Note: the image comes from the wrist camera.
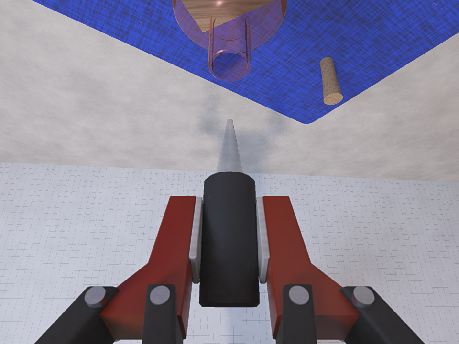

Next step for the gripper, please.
It's lined up and straight, so slide it straight in.
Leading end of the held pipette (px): (229, 120)
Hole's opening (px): (229, 67)
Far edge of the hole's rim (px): (229, 79)
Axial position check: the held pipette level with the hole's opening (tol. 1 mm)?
No
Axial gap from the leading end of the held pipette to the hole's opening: 28.6 mm
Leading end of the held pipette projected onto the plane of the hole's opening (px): (229, 65)
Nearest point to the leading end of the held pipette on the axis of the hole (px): (229, 121)
